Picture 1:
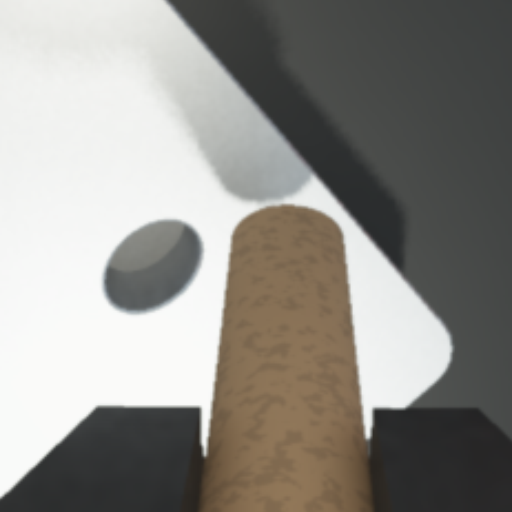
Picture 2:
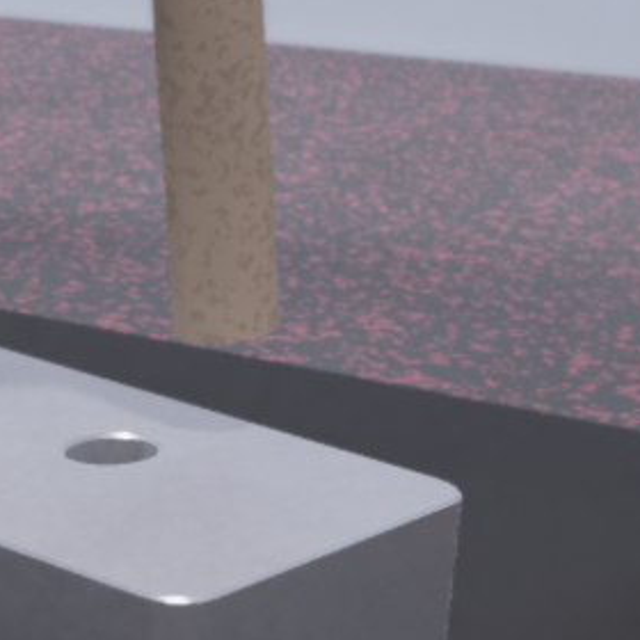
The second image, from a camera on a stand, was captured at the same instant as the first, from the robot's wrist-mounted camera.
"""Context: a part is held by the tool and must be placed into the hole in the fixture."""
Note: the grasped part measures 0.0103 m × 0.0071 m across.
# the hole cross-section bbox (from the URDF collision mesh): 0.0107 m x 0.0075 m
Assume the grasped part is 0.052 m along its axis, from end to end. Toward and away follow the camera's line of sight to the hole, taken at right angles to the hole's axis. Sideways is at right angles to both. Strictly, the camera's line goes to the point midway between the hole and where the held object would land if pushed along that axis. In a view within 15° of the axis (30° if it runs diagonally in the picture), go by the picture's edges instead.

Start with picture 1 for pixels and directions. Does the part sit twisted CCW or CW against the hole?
It sits twisted 39.5° CW.
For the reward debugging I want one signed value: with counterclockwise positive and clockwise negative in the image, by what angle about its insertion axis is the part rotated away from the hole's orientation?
-39.5°
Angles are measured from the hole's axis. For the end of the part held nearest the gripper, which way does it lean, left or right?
left
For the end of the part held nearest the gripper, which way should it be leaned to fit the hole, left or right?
right
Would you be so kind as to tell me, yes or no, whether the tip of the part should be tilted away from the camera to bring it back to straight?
Yes
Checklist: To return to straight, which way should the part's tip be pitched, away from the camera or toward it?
The tip should be pitched 3.3° away from the camera.
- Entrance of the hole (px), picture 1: (152, 267)
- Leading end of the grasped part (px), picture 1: (287, 241)
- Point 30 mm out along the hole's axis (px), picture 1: (181, 368)
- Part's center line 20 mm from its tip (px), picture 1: (287, 341)
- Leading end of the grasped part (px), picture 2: (227, 327)
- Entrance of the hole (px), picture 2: (111, 448)
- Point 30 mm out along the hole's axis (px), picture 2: (136, 137)
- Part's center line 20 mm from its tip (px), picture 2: (215, 133)
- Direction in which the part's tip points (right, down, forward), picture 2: [0.08, 0.93, 0.37]
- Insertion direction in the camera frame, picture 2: [-0.07, 0.98, 0.20]
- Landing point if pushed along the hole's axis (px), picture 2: (217, 435)
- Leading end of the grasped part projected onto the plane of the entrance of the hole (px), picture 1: (268, 215)
